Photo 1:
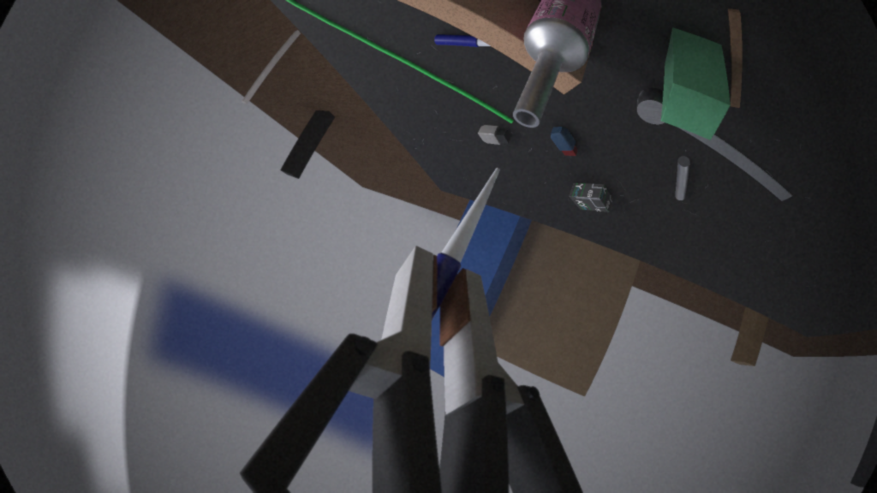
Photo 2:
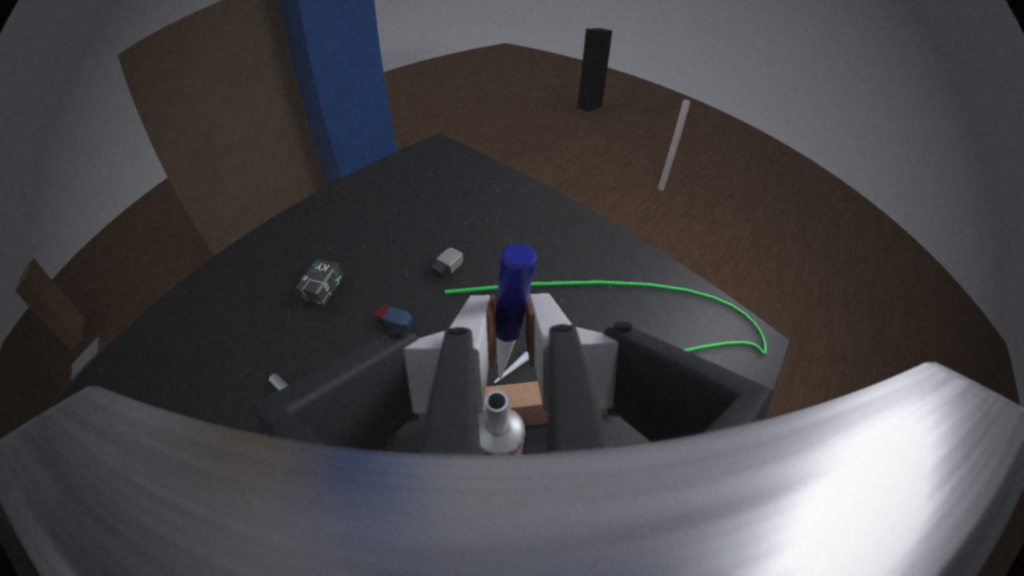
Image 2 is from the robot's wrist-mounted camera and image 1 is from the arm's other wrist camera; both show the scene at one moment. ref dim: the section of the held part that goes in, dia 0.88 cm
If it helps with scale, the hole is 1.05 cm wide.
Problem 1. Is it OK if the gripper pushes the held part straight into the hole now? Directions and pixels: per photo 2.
Not yet. Swing the held part's tail end 4° left, pivoting on its tip. Move the held part 2.4 mm left and 0.6 mm closer to the camera. Then push it straight in.
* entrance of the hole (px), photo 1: (526,118)
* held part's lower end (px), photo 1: (498,169)
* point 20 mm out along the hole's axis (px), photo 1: (512,150)
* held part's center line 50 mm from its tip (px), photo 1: (445,268)
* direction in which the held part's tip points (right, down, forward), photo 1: [0.48, -0.87, 0.16]
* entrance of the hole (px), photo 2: (496,401)
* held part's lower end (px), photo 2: (500,377)
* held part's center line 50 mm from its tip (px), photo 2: (508,325)
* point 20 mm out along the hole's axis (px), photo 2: (495,387)
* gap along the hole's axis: 31.7 mm
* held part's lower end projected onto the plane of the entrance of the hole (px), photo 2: (500,399)
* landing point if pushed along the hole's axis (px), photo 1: (521,116)
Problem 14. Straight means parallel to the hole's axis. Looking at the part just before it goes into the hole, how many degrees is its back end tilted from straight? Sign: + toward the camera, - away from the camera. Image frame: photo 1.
+3°
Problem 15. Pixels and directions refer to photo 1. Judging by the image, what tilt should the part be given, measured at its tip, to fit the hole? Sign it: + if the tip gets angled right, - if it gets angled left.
-3°
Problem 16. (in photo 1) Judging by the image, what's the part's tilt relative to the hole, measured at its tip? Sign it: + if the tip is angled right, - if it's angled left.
3°
